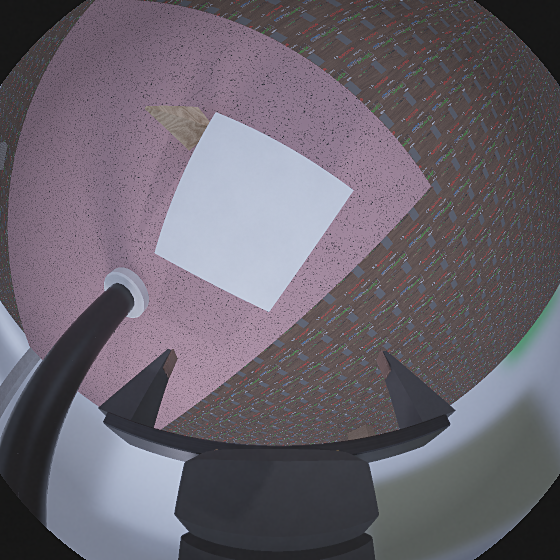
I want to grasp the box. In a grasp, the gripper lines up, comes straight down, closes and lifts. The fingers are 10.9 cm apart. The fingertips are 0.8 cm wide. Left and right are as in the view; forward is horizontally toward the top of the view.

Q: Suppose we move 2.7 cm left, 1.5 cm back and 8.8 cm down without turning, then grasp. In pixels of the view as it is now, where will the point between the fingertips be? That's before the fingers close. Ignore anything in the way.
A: [247, 294]

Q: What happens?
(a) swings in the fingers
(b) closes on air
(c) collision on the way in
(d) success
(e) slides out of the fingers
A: b
